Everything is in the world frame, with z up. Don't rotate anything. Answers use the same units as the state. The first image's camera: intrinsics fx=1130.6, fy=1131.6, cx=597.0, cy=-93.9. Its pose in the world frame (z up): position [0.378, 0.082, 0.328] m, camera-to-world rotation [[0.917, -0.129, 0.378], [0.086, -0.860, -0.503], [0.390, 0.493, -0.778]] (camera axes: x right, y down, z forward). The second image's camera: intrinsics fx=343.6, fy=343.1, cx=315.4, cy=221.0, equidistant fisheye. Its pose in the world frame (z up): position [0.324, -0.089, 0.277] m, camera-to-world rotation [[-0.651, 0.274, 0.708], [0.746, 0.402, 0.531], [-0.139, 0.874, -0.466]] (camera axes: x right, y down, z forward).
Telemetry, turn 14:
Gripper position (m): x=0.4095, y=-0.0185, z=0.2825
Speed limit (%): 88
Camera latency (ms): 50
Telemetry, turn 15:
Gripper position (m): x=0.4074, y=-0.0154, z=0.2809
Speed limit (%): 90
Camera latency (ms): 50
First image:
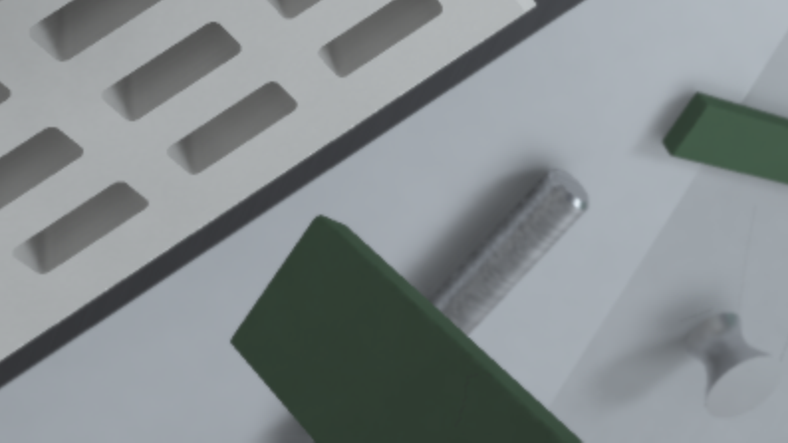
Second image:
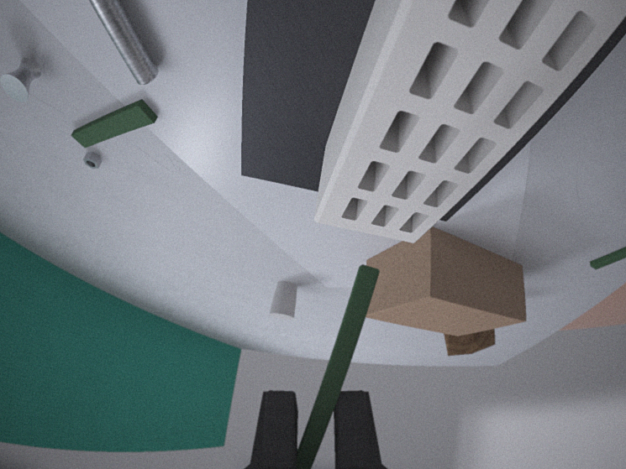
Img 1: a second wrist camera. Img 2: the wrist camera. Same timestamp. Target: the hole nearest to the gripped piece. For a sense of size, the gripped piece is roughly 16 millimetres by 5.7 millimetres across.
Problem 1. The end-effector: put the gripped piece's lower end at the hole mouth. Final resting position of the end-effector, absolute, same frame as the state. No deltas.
x=0.4054, y=-0.0187, z=0.2506
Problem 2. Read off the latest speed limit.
90%
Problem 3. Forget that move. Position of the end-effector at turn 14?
x=0.4095, y=-0.0185, z=0.2825
